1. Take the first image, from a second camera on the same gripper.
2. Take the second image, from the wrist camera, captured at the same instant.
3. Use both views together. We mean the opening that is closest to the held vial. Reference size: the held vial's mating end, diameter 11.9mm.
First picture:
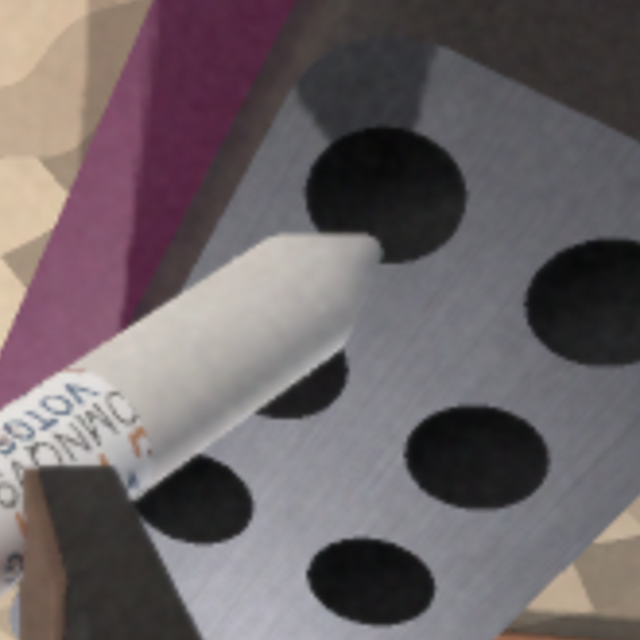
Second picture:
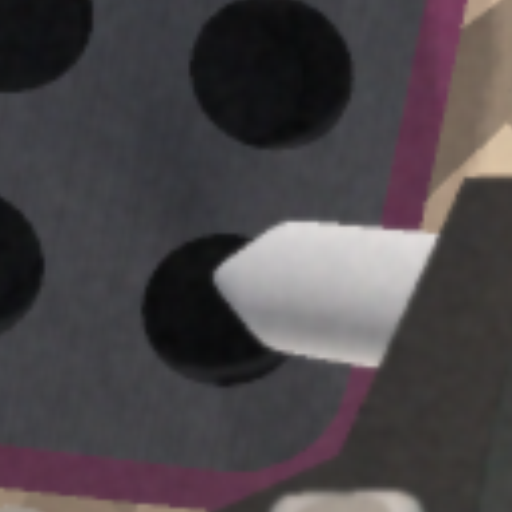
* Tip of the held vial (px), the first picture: (368, 250)
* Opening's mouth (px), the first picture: (384, 198)
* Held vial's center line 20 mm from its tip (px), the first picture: (232, 343)
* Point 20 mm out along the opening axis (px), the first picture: (348, 332)
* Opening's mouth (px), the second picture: (225, 310)
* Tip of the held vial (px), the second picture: (228, 278)
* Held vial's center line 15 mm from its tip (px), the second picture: (327, 291)
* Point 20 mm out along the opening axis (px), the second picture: (250, 338)
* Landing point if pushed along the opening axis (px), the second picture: (224, 274)
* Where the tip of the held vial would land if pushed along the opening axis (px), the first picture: (374, 228)
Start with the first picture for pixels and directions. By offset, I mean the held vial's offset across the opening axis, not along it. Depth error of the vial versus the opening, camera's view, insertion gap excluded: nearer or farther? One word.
farther
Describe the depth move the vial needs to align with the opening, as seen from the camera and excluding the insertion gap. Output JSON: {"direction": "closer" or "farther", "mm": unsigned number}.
{"direction": "closer", "mm": 3.5}
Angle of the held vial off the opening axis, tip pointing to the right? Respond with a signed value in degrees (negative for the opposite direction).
+27
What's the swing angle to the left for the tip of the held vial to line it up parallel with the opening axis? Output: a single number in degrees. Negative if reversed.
+27
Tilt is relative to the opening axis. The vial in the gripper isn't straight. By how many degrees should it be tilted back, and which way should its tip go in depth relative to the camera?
2°, tip toward the camera
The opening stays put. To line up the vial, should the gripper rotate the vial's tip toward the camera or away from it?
Rotate the tip 2° toward the camera.
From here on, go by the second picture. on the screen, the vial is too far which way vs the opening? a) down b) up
b
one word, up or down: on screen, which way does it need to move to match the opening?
down
